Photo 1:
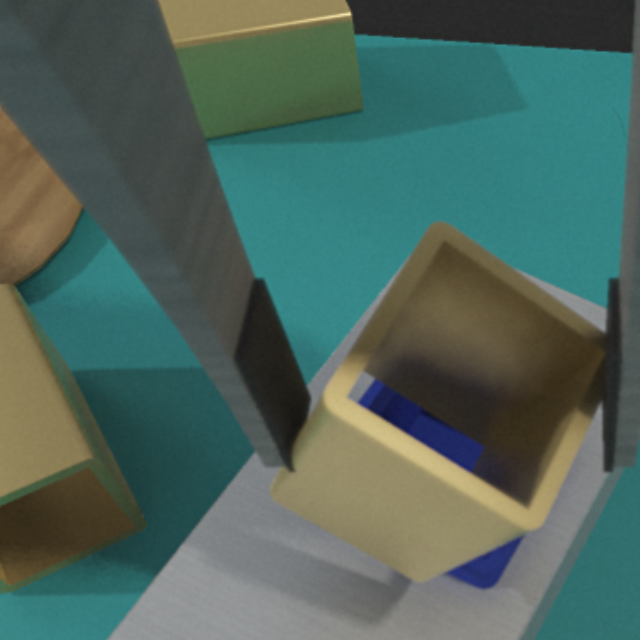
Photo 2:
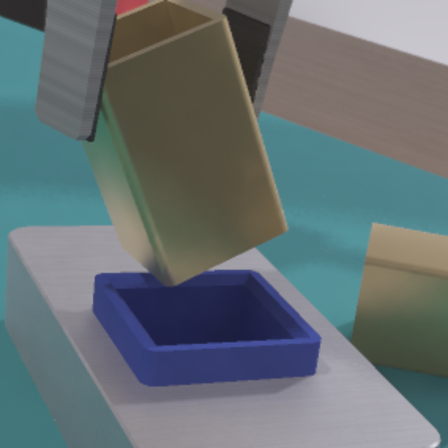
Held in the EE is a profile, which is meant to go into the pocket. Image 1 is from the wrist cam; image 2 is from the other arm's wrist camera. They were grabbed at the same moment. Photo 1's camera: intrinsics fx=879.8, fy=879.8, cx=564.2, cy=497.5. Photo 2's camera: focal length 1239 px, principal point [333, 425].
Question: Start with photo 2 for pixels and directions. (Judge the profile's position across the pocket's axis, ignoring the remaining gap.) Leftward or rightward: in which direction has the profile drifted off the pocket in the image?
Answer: Leftward

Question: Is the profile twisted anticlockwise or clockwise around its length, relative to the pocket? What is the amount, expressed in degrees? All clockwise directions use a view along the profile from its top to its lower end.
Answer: 4° anticlockwise

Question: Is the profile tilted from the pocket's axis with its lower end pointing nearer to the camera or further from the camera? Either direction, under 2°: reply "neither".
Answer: further

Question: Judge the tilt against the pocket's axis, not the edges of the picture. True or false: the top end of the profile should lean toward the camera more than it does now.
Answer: False

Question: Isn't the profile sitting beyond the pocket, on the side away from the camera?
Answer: Yes

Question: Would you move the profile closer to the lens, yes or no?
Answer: Yes

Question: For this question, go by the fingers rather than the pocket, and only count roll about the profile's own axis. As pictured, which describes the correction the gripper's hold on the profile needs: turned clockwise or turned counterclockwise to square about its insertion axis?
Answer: It needs to be turned counterclockwise.
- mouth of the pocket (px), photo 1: [447, 446]
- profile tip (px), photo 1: [390, 467]
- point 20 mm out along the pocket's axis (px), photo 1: [445, 384]
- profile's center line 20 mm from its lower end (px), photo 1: [423, 434]
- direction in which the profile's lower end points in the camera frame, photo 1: [-0.43, 0.22, 0.88]
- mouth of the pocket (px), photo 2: [206, 306]
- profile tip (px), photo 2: [202, 237]
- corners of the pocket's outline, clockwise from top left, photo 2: [116, 280], [245, 276], [299, 334], [160, 341]
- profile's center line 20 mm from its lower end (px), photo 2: [174, 155]
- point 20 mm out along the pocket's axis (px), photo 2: [216, 218]
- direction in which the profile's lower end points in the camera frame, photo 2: [0.24, 0.79, 0.57]
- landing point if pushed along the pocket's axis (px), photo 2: [197, 280]
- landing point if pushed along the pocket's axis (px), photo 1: [394, 496]
